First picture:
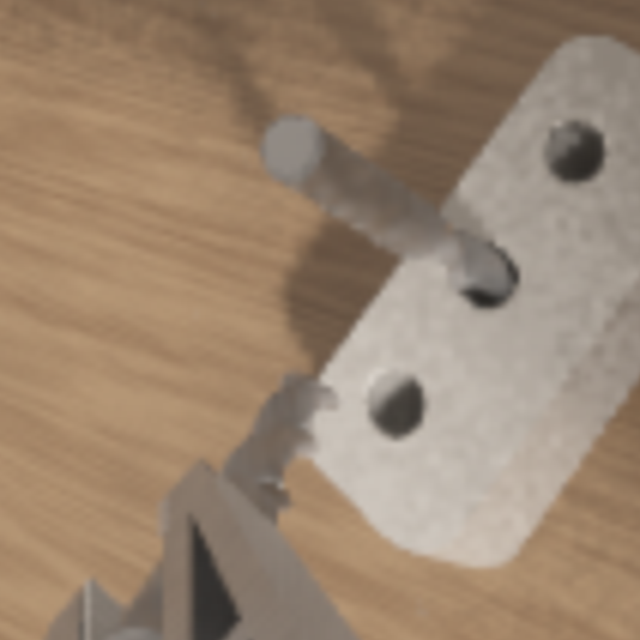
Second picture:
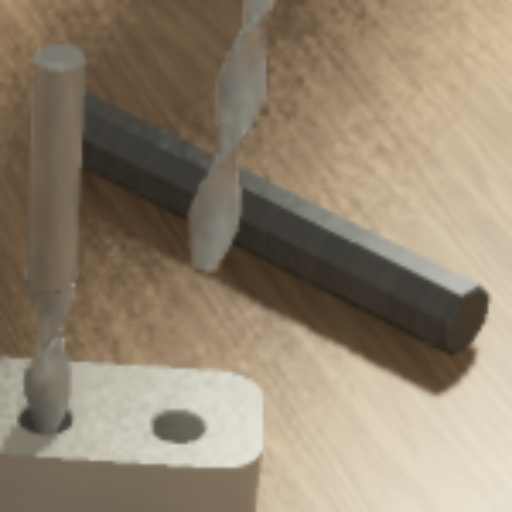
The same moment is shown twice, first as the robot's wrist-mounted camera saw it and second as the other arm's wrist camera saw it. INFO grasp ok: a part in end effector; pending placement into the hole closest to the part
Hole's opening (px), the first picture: (394, 402)
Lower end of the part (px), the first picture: (311, 390)
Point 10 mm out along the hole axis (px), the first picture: (361, 388)
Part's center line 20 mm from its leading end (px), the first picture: (281, 442)
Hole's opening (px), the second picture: (177, 426)
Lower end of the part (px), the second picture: (204, 268)
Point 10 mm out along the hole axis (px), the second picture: (182, 367)
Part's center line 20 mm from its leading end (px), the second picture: (234, 119)
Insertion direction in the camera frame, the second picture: [-0.02, 0.76, 0.65]
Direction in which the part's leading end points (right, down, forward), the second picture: [-0.18, 0.95, 0.26]
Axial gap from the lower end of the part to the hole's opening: 24.9 mm
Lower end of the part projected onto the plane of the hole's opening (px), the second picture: (190, 418)
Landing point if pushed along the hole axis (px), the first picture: (397, 426)
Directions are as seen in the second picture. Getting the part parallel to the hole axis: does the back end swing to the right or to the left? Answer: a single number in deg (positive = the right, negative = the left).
-7
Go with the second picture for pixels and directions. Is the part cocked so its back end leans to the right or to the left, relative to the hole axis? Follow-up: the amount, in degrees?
Right, 7 degrees
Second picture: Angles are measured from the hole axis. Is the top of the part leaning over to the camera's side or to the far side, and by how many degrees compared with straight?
To the far side, 26 degrees.
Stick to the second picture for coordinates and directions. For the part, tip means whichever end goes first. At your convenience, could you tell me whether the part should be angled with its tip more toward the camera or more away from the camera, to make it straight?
Away
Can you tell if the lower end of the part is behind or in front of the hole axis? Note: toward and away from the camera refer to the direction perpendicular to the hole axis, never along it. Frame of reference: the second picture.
Behind
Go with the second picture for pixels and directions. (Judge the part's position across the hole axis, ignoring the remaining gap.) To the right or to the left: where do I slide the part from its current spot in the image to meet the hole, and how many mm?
To the left, 1.7 mm
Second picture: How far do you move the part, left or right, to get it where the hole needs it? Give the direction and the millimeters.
1.7 mm left
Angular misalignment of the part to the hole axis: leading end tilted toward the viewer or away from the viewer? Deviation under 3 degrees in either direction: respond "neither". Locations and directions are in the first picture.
Away
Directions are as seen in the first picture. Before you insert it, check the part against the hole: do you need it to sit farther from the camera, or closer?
Farther
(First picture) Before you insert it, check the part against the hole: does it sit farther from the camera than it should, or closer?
Closer
